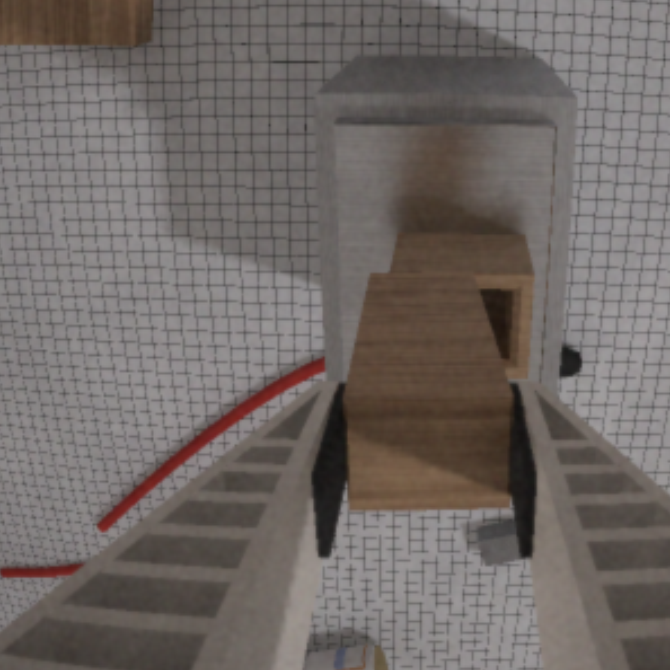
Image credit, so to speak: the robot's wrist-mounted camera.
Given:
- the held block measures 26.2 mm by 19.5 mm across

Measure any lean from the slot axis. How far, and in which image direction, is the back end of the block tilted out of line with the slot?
3° to the right
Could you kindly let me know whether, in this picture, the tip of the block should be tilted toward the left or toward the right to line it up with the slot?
The tip should be tilted toward the right.
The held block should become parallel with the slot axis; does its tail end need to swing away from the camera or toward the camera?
Away
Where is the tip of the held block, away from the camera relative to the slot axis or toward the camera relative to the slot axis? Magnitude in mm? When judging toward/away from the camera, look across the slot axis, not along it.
Toward, 6.9 mm
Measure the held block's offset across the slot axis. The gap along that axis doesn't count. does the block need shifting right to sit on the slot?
yes
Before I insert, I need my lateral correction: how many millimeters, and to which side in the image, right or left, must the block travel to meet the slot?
10.4 mm, right
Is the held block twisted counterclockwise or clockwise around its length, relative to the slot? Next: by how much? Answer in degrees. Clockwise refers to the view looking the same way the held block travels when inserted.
Counterclockwise, 1 deg
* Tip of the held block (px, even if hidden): [422, 308]
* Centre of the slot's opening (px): [460, 327]
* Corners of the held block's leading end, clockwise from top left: [372, 274], [471, 273], [470, 342], [374, 343]
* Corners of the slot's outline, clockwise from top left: [409, 290], [513, 292], [510, 362], [409, 360]
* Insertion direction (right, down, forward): [0.02, -0.40, 0.92]
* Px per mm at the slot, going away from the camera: 3.4
